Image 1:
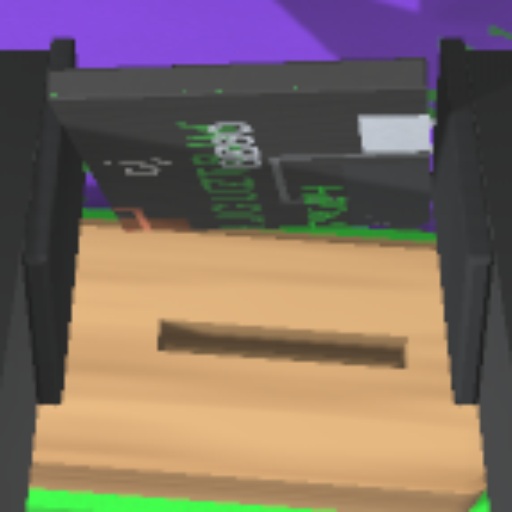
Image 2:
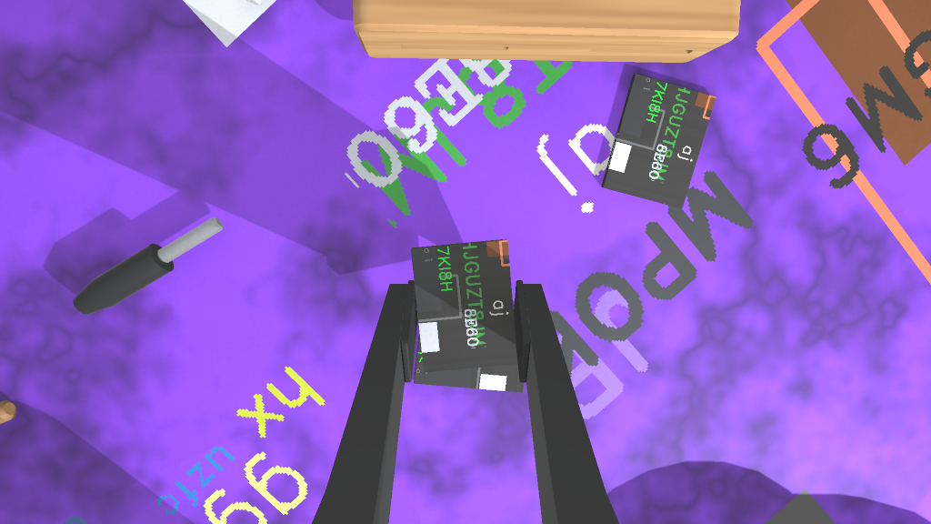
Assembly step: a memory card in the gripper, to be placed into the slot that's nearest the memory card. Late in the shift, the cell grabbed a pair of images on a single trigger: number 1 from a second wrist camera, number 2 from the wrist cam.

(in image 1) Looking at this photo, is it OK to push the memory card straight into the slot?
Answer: No. Tilt the memory card's tail end 5° to the right, pivoting on its leading end. Turn it 4° clockwise, as seen from its tail end. Move the memory card 0.9 mm to the right. Then guide it straight in.
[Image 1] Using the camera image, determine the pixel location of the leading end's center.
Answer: [277, 215]
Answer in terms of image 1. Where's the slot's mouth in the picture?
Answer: [282, 344]
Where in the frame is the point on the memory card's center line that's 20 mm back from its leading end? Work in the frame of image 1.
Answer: [253, 136]
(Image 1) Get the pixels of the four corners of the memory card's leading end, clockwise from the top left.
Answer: [126, 206], [431, 199], [432, 225], [126, 232]
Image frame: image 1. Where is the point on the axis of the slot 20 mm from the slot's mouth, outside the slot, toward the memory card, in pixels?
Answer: [284, 297]
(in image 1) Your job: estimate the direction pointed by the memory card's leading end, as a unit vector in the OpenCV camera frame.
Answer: [0.09, 0.39, 0.92]
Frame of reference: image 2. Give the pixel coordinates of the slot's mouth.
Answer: [454, 47]
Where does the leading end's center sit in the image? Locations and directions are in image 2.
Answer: [459, 243]
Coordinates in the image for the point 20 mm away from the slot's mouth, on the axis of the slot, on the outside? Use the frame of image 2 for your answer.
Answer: [455, 134]
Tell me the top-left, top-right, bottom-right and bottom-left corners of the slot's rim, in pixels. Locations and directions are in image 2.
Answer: [401, 44], [508, 46], [506, 50], [401, 48]
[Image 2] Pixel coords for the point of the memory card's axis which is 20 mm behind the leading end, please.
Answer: [466, 321]
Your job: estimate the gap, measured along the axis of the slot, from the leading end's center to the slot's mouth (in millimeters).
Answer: 46.4
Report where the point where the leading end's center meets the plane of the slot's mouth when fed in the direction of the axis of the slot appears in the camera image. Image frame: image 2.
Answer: [458, 48]
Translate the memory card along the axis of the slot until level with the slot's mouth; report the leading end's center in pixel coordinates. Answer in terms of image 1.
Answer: [273, 341]
